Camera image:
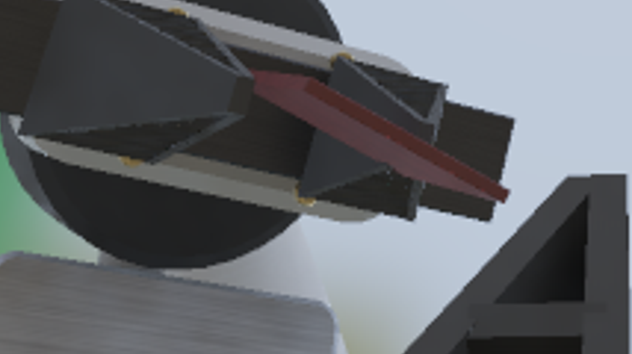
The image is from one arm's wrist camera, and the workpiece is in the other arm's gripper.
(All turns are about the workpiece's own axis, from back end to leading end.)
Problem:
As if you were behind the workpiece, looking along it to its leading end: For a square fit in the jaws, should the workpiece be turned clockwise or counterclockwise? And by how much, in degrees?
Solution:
14° clockwise
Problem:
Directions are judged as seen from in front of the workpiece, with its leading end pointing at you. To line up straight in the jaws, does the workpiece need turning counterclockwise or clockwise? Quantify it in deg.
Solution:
14° counterclockwise
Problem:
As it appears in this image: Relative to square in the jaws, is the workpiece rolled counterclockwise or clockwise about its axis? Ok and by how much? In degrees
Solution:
14° clockwise
